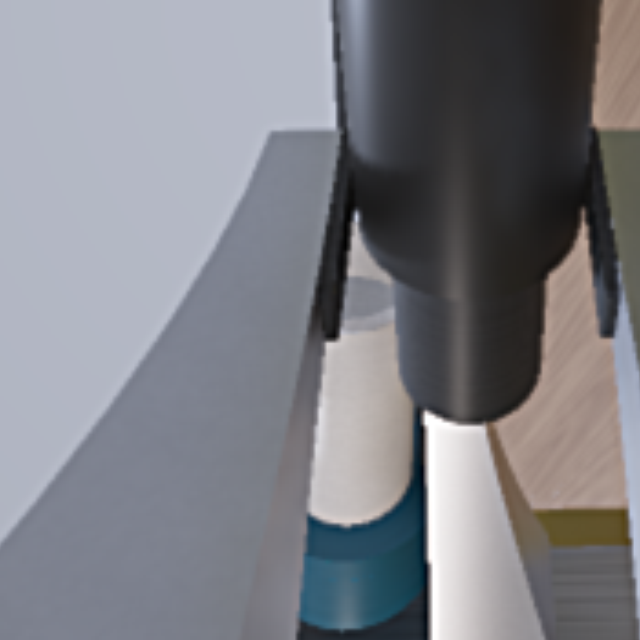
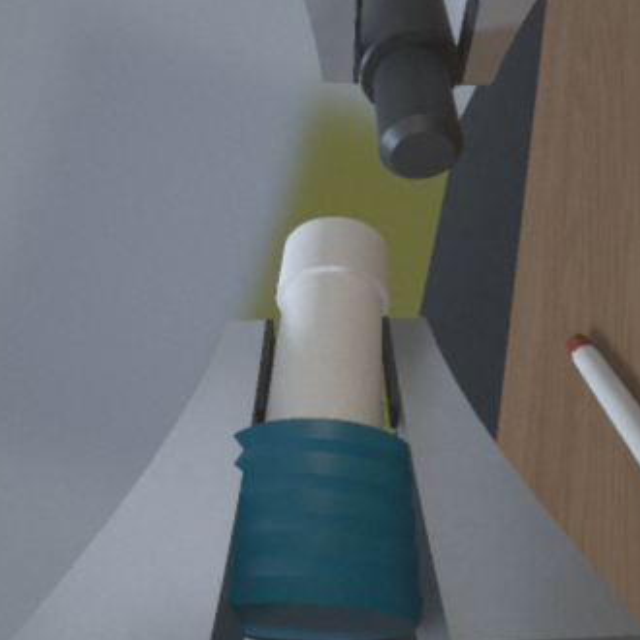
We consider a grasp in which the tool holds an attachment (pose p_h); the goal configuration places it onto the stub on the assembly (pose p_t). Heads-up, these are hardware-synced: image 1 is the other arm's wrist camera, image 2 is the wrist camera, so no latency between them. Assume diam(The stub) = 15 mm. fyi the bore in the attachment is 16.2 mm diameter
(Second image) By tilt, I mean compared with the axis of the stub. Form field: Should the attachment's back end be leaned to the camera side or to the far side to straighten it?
The back end should be leaned 5° to the far side.

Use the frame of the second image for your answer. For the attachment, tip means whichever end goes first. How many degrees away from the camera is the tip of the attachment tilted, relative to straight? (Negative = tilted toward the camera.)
5°

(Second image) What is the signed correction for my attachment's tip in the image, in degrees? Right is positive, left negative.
-3°

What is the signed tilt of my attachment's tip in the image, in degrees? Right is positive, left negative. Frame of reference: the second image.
3°

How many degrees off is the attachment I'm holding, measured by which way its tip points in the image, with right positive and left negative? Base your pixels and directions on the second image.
3°

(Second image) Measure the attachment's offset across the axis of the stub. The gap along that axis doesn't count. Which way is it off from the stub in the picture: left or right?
Left

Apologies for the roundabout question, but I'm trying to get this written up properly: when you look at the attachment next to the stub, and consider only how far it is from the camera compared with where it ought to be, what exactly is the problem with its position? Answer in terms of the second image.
It's too far from the camera
